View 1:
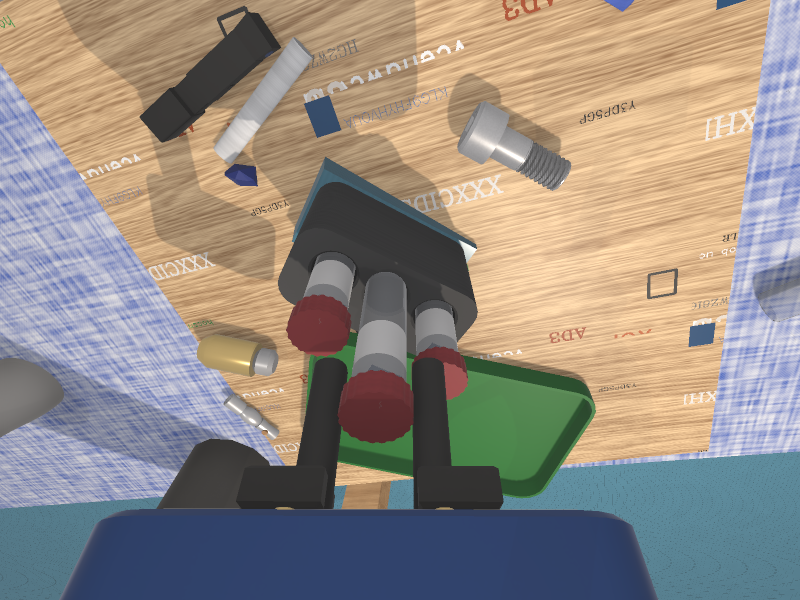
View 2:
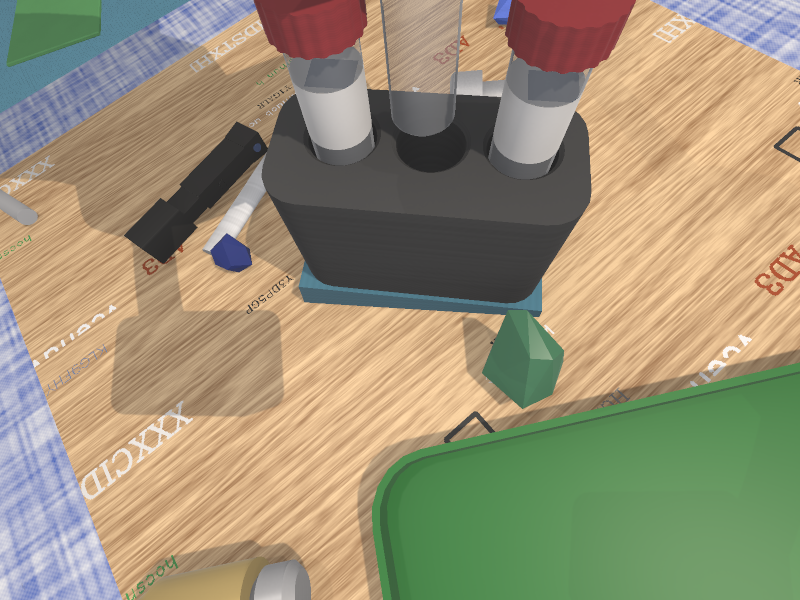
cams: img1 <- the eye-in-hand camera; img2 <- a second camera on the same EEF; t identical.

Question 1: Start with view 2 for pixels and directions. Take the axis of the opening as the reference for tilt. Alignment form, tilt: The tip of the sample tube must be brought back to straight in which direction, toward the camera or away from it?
The tip must be brought back 2° away from the camera.

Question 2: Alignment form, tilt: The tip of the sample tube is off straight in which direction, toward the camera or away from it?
The tip is off straight by 2° toward the camera.

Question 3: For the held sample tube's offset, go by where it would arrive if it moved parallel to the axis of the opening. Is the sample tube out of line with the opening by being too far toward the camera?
No

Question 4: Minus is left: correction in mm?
2.5 mm

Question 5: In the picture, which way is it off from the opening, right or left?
left
